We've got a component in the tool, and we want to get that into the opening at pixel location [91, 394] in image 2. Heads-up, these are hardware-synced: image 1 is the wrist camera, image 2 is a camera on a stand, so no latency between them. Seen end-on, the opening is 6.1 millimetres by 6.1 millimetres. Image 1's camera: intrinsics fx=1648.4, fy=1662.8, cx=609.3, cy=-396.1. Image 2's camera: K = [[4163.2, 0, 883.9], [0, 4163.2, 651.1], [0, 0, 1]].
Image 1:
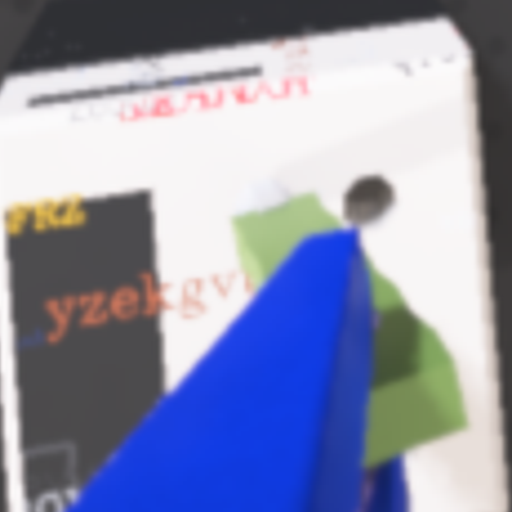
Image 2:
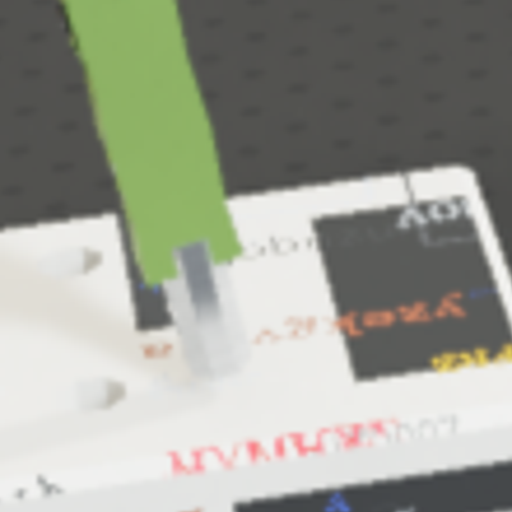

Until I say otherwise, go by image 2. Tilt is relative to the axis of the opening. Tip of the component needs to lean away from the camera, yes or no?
No
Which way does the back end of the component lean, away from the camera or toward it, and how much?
Toward the camera, 5 degrees.
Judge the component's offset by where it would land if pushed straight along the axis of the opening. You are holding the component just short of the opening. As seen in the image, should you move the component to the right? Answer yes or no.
No
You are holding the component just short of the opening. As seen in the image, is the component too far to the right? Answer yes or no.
Yes
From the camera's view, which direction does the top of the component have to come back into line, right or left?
Right
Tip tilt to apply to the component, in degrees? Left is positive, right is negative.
+6°
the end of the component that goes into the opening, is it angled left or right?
right
